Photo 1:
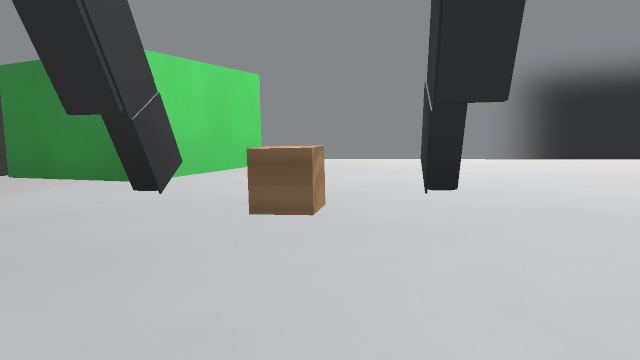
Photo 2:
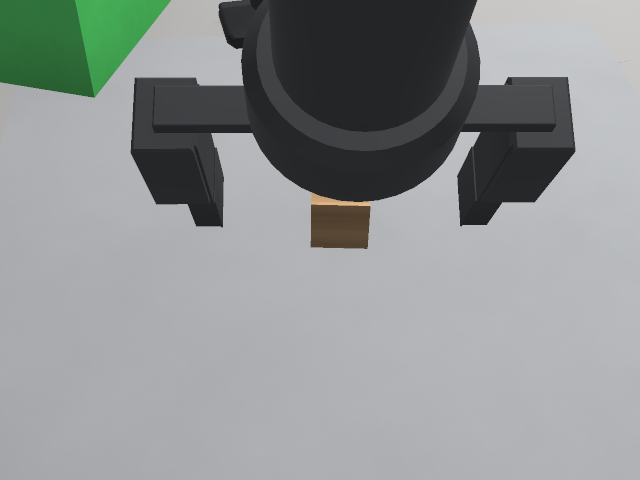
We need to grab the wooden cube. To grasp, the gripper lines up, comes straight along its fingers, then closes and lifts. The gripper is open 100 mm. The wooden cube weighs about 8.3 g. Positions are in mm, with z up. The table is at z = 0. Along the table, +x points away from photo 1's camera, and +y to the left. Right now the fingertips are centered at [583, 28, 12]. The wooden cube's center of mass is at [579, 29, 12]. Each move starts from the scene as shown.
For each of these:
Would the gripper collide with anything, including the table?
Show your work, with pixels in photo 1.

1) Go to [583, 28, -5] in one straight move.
Path of the gripper's tip: [292, 176] to [293, 220]
Height above the table: 12 mm to -5 mm
After 7 mm, a finger hits the table at [162, 211].
Answer: Yes.

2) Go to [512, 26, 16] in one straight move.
Path of the gripper's tip: [292, 176] to [280, 189]
Height above the table: 12 mm to 16 mm
Nothing is in the way.
Answer: No.

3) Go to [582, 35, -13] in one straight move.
Path of the gripper's tip: [292, 176] to [275, 240]
Height above the table: 12 mm to -13 mm
After 7 mm, a finger hits the table at [156, 211].
Answer: Yes.
